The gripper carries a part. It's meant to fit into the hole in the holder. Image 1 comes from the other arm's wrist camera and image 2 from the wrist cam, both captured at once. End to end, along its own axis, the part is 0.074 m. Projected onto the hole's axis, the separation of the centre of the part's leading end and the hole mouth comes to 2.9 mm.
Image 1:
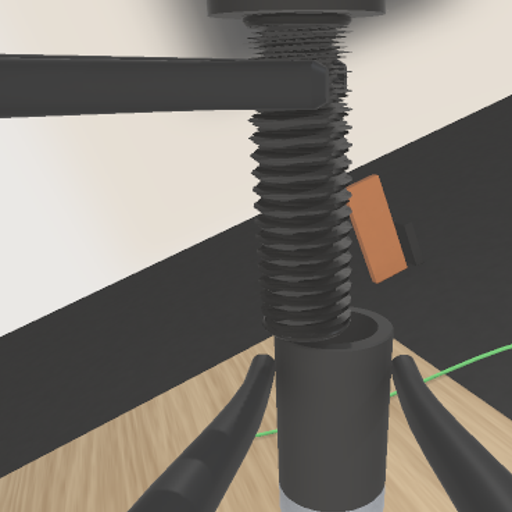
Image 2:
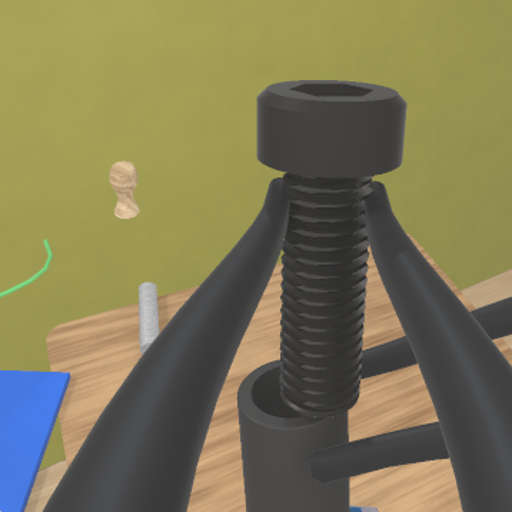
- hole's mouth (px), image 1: (333, 325)
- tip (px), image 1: (306, 323)
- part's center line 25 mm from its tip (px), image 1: (303, 211)
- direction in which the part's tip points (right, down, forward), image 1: [0.01, 0.90, 0.45]
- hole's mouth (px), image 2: (292, 389)
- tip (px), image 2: (319, 391)
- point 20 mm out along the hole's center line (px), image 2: (288, 319)
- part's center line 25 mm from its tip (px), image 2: (323, 299)
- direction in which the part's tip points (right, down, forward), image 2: [-0.03, 0.96, 0.29]
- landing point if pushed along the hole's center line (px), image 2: (319, 401)
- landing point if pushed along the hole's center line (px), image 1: (306, 335)

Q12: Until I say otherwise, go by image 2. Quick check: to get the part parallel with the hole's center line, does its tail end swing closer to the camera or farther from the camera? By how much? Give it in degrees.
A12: 0.6° farther

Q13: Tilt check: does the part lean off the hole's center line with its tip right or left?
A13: left

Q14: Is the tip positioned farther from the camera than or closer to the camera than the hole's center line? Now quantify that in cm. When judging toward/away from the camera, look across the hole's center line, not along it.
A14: 0.53 cm closer

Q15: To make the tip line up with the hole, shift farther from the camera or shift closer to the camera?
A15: farther

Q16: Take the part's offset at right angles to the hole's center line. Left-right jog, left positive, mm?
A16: 6.7 mm

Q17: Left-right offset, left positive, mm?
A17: -6.7 mm

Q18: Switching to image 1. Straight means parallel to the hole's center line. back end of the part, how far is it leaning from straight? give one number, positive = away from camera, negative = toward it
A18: -3.6°
